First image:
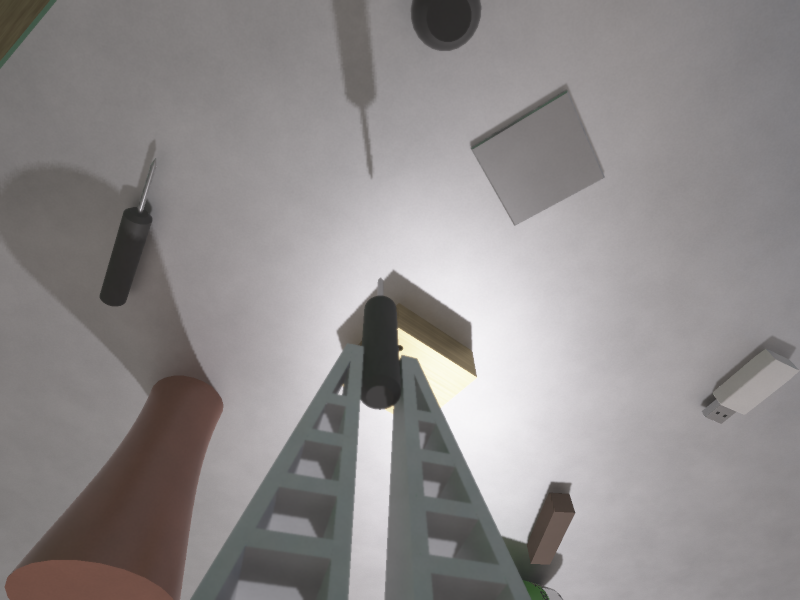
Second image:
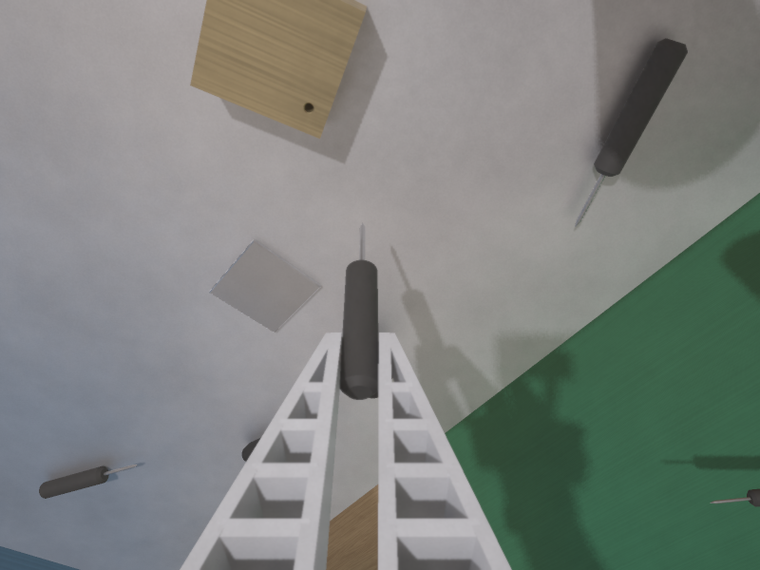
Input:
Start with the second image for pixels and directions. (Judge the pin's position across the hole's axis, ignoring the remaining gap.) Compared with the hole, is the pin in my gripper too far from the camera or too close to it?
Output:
It's too far from the camera.
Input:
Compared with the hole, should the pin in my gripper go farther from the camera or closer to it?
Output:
It should go closer to the camera.
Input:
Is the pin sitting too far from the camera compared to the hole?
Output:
Yes
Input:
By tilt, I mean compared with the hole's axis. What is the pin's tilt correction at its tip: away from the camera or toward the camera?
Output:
The tip needs 9° away from the camera.
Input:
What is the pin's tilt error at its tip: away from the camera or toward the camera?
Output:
The tip is off by 9° toward the camera.
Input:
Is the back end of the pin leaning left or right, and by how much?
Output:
Right, 3°
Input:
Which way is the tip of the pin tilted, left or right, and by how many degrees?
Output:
Left, 3 degrees
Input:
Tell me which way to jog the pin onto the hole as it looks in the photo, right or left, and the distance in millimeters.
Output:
Left, 28 millimeters
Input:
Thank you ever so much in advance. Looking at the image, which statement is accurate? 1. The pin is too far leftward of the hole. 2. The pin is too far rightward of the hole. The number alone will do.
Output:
2
